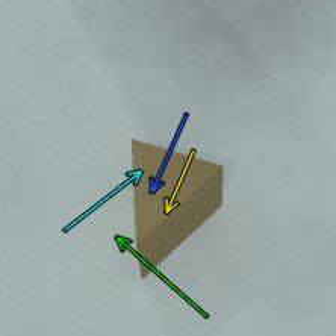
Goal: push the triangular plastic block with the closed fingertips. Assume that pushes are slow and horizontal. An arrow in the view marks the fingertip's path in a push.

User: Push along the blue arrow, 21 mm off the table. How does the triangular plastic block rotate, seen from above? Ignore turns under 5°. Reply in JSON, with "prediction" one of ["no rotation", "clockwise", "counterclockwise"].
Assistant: {"prediction": "counterclockwise"}
